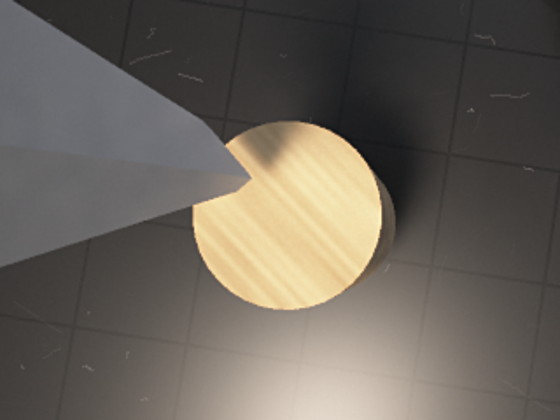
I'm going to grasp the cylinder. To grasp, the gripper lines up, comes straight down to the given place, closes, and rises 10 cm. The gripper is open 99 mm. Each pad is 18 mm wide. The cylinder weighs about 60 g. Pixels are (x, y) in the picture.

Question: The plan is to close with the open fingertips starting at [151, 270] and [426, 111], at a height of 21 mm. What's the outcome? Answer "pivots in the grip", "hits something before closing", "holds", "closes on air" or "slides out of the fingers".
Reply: holds
